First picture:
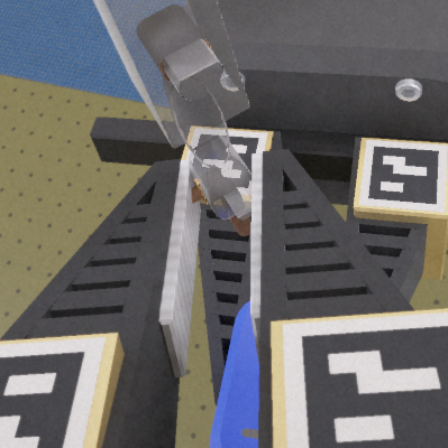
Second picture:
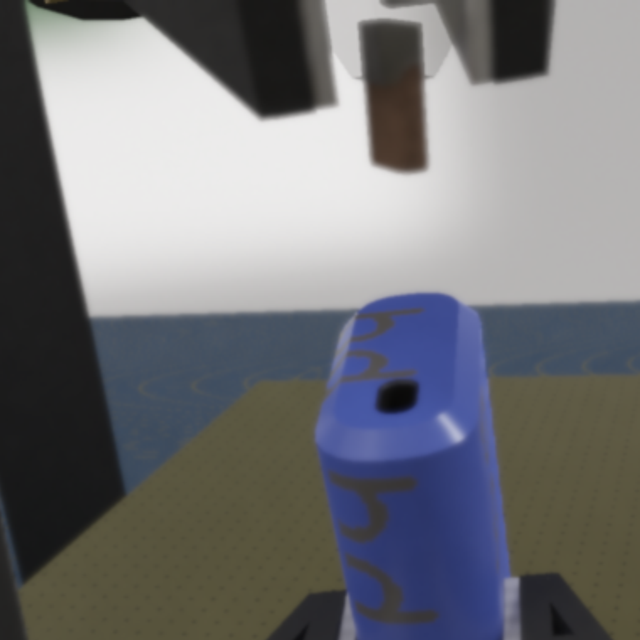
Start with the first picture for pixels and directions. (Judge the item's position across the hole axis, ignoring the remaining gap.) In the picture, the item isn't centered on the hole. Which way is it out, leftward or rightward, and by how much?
Leftward, 0.8 mm

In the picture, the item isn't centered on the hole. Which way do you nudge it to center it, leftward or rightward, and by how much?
Rightward, 0.8 mm

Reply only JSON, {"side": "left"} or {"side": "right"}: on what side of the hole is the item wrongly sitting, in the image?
{"side": "left"}

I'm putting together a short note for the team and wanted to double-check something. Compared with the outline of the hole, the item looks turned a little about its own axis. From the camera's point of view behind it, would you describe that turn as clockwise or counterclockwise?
Counterclockwise

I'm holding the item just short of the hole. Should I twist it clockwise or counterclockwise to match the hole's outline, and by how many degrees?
Clockwise, 38.1 degrees.

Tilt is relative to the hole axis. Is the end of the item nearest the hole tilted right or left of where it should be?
right

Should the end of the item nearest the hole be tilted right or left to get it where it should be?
left

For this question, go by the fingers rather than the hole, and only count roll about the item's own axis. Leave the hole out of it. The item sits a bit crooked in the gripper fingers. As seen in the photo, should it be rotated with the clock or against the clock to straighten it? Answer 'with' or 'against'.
with

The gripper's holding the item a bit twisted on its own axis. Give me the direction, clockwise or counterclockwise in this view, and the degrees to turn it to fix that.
Clockwise, 26.0°

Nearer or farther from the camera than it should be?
farther

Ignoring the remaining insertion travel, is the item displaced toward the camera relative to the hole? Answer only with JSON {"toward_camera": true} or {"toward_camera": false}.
{"toward_camera": false}

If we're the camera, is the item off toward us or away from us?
away from us

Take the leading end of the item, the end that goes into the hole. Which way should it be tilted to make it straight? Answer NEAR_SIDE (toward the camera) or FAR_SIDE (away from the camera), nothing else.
NEAR_SIDE

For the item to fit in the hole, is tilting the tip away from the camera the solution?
No
